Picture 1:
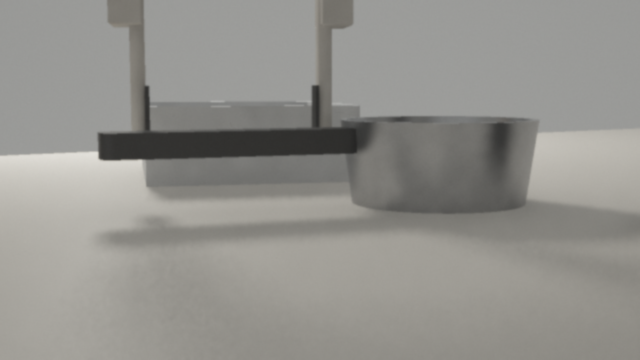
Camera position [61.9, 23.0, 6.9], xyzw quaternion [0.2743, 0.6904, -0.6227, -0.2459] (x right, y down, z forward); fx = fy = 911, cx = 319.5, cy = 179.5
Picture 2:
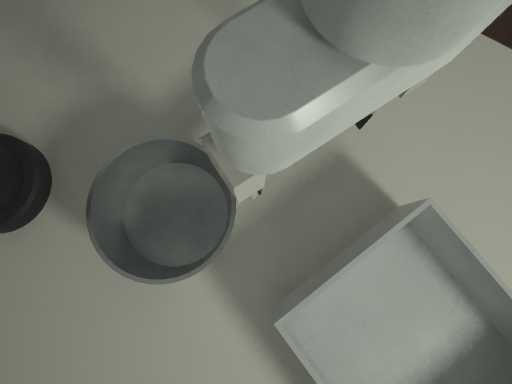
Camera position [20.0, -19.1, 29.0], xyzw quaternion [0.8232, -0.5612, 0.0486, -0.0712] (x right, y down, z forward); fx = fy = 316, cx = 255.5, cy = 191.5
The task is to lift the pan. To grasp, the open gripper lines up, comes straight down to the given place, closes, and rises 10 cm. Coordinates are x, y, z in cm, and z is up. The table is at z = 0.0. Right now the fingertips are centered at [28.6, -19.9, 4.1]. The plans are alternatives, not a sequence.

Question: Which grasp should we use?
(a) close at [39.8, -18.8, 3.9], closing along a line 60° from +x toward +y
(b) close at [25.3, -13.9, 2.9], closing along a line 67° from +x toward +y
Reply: (b)

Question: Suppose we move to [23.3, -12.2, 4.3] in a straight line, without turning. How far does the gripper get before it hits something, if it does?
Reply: About 0.6 cm

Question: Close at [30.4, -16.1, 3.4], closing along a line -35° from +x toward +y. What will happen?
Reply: A finger hits the pan on the way in.

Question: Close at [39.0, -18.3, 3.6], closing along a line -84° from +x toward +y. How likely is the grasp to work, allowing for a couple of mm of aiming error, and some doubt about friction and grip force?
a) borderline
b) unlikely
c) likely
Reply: b

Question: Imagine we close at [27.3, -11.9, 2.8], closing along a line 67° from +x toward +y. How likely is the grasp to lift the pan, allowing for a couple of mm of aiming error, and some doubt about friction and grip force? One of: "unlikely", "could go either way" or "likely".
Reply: likely

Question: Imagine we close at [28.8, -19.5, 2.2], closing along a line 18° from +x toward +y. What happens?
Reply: A finger hits the pan on the way in.
